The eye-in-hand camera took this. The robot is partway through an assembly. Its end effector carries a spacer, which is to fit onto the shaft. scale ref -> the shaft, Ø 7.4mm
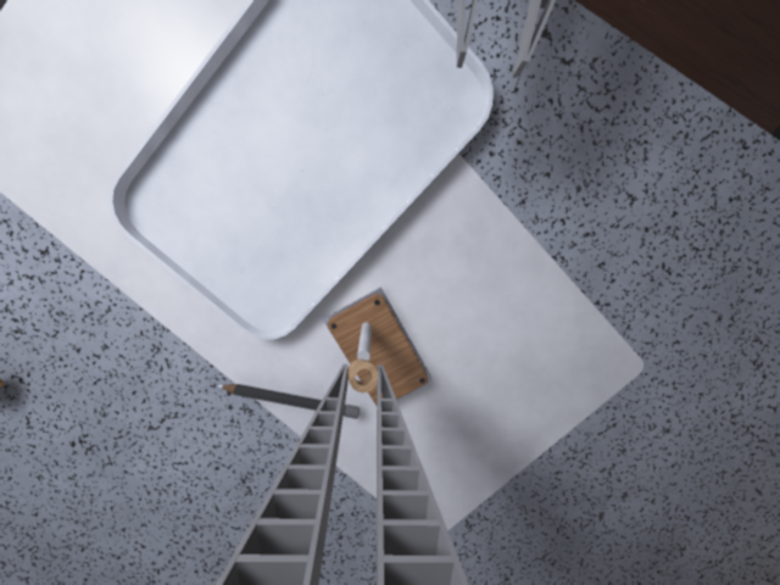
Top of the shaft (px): [363, 356]
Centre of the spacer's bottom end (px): [360, 372]
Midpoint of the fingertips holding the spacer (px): [362, 374]
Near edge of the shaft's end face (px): [364, 350]
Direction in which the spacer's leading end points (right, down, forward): [-0.19, 0.09, 0.98]
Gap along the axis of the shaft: 8.5 mm
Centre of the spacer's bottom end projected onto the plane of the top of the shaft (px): [361, 366]
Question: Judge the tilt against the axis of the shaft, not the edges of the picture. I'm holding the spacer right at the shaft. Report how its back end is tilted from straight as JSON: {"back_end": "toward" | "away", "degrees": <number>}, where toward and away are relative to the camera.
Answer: {"back_end": "toward", "degrees": 18}
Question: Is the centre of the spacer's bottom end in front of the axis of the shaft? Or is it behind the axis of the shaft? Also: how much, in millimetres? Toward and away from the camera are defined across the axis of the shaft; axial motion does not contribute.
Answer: 6.6 mm behind
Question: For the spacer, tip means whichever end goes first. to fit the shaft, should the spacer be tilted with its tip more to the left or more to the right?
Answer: right
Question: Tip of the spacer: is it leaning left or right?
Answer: Left.
